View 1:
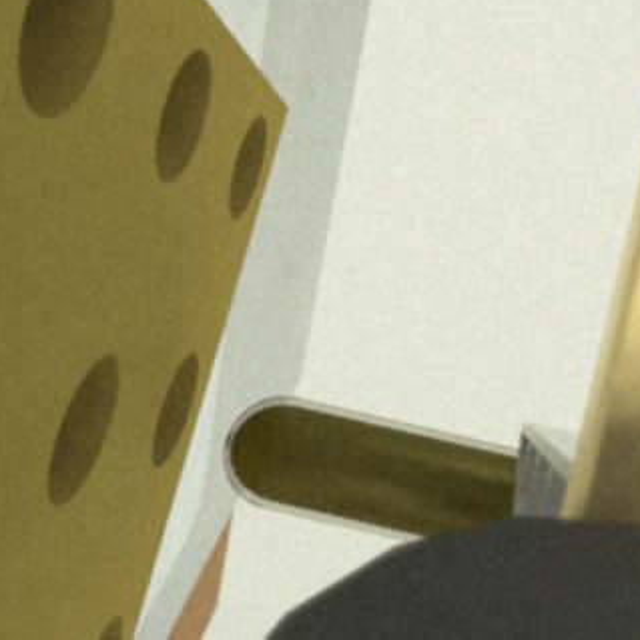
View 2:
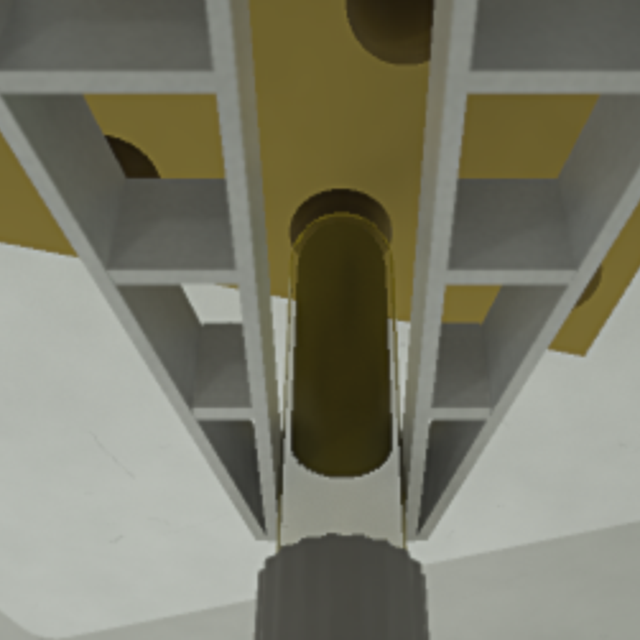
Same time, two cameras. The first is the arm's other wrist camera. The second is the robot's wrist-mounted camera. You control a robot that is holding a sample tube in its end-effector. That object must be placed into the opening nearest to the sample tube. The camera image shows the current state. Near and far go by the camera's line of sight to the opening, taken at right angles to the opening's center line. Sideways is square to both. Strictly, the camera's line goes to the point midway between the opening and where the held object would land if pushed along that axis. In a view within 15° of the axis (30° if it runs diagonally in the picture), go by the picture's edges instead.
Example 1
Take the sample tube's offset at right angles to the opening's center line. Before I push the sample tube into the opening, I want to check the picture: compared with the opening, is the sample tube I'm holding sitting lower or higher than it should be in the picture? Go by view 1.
lower

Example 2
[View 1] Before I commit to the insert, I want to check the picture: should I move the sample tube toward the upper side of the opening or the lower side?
Move it toward the upper side in the picture.

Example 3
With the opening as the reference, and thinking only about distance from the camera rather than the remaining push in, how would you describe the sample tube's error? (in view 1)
Closer to the camera than the target

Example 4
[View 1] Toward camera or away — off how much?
7.3 mm toward the camera.

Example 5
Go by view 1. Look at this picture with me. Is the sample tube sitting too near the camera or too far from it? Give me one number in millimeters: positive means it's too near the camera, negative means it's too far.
+7.3 mm
